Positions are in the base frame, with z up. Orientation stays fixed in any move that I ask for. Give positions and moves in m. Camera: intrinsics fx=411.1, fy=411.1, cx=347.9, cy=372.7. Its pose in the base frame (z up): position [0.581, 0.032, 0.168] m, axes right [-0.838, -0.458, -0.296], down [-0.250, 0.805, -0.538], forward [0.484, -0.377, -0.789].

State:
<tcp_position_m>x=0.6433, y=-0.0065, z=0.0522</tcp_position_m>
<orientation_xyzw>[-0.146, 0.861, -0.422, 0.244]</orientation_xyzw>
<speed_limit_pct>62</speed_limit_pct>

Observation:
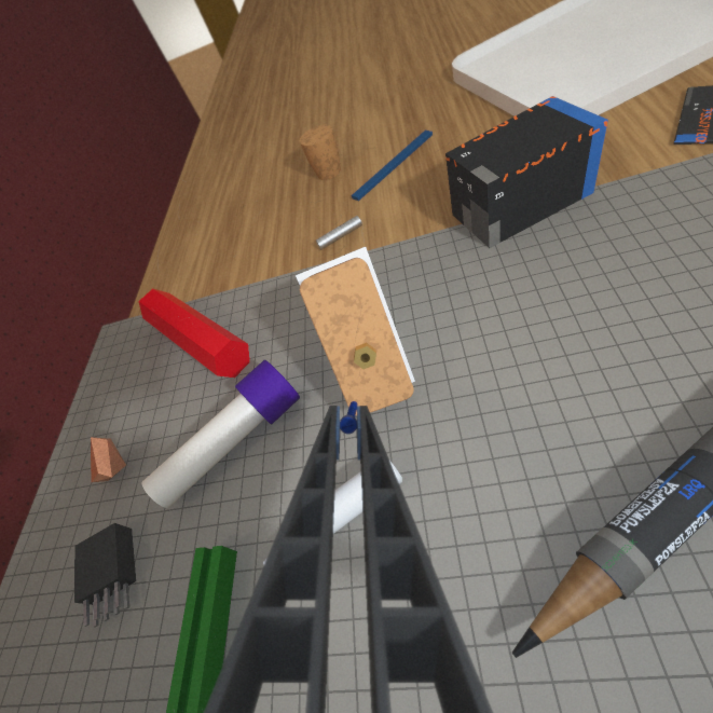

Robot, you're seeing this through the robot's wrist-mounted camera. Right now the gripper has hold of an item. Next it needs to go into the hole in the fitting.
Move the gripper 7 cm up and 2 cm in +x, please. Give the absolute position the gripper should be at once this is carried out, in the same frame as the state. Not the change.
x=0.6633, y=-0.0065, z=0.1222

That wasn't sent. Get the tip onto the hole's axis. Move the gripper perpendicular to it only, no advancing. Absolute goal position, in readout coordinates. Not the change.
x=0.6409, y=-0.0181, z=0.0614
